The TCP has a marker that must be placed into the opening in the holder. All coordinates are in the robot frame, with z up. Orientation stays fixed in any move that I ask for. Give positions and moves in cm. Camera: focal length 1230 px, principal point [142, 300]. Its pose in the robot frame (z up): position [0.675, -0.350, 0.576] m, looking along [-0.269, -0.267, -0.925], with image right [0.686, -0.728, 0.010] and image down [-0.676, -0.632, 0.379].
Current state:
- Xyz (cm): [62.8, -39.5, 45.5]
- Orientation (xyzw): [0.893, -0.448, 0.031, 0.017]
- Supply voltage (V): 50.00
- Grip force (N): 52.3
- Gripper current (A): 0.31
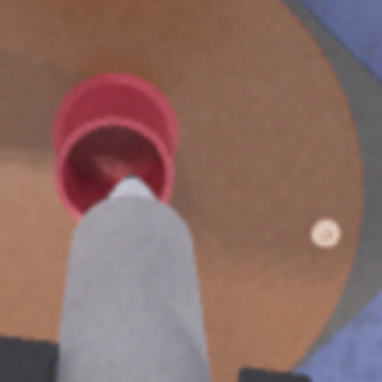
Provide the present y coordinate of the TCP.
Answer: -39.5
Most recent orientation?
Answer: [0.893, -0.448, 0.031, 0.017]
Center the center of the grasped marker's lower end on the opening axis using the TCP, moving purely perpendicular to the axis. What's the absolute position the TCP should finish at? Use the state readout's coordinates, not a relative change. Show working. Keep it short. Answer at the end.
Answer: Now at [62.8, -39.5, 45.5]
Move by [-0.2, 0.2, 0.0]
x: 62.8 - 0.2 = 62.6
y: -39.5 + 0.2 = -39.3
z: 45.5 + 0.0 = 45.5
So: [62.6, -39.3, 45.5]
